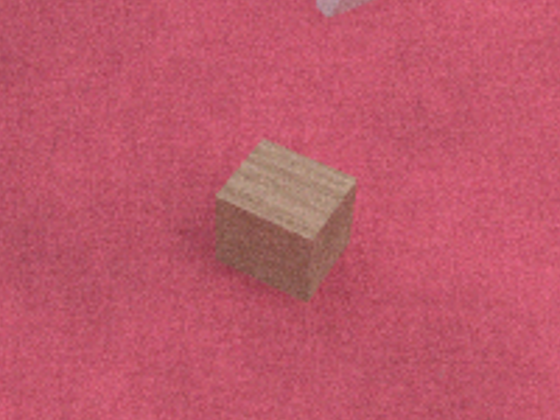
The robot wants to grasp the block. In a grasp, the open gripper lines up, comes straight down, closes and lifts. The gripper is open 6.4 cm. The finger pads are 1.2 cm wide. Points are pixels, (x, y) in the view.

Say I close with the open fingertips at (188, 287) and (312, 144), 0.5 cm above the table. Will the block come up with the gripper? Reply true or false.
true
